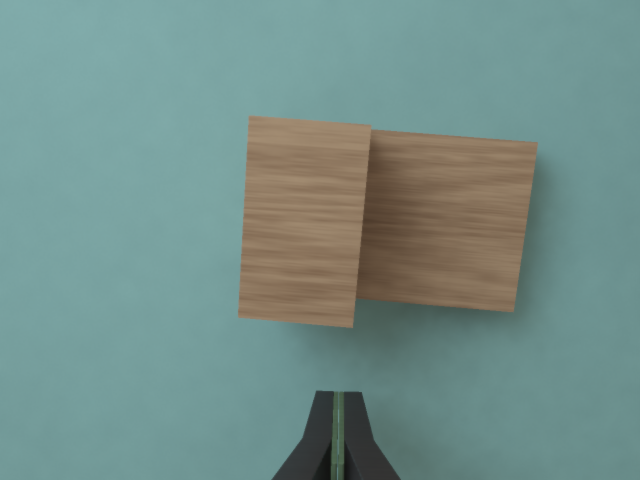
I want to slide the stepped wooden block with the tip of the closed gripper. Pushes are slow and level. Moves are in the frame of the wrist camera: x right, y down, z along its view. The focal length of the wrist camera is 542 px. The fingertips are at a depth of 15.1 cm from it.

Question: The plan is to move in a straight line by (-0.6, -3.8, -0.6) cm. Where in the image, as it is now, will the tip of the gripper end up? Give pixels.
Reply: (316, 275)

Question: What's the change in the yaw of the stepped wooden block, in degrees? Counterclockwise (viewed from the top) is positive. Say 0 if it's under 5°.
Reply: -6
